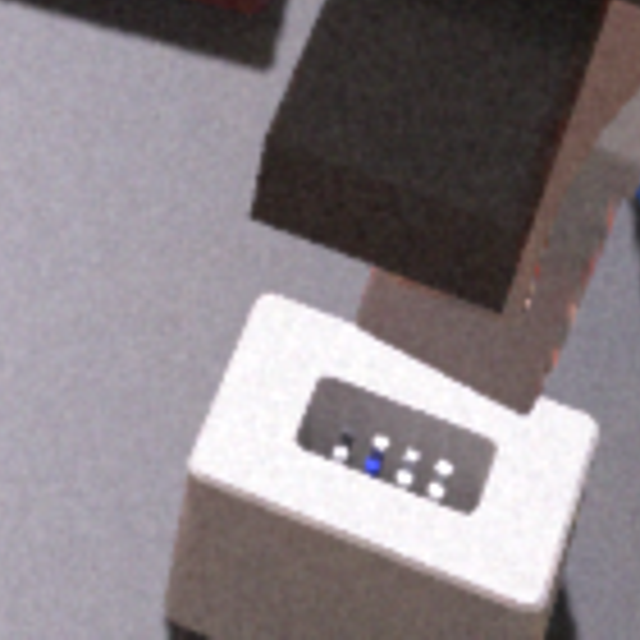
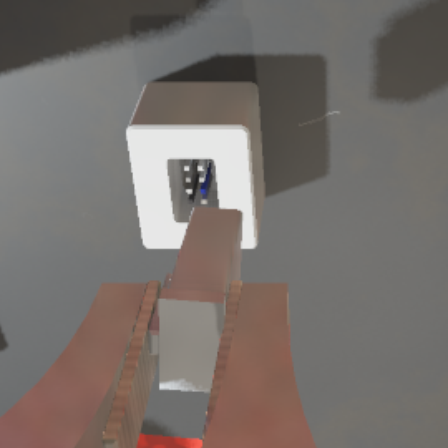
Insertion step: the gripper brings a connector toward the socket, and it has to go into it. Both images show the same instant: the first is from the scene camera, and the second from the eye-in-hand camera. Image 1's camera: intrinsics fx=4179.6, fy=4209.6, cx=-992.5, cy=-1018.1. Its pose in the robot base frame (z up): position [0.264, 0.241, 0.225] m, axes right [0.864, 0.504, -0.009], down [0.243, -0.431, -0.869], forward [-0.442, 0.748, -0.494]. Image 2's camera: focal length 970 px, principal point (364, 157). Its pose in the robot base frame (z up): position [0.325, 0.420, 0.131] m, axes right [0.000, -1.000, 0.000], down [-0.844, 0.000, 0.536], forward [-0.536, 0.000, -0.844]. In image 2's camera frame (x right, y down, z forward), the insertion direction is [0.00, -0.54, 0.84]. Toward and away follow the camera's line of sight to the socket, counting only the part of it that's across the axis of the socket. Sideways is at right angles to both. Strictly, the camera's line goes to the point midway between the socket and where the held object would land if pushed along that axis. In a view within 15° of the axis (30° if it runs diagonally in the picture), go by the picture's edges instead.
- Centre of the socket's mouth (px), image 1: (395, 443)
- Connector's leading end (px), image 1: (454, 341)
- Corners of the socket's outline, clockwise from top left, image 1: (319, 370), (501, 441), (474, 519), (290, 445)
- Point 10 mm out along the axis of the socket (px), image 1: (420, 330)
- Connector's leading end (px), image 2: (217, 243)
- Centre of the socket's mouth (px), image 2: (193, 191)
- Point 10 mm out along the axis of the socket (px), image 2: (183, 232)
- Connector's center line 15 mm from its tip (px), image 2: (199, 310)
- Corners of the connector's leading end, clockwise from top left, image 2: (192, 204), (243, 208), (240, 279), (191, 276)
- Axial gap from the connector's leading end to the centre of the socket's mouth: 15.7 mm
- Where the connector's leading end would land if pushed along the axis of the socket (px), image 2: (230, 177)
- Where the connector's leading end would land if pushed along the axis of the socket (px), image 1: (413, 522)
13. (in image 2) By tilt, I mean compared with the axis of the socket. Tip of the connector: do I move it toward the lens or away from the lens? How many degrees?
Toward the lens, 5°
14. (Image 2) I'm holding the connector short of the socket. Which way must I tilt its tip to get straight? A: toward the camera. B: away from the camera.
A
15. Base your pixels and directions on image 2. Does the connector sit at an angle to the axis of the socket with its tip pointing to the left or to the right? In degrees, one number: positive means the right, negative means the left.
+1
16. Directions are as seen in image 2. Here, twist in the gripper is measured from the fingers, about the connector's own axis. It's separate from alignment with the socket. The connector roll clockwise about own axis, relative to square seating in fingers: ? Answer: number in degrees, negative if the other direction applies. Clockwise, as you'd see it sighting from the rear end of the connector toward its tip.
+5
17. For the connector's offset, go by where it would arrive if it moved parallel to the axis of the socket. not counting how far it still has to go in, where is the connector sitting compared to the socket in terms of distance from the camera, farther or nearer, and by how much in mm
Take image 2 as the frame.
nearer, 3.9 mm
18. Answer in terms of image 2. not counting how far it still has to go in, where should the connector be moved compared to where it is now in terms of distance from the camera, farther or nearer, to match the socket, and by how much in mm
farther, 3.9 mm
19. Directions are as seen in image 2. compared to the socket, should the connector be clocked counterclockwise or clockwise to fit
counterclockwise
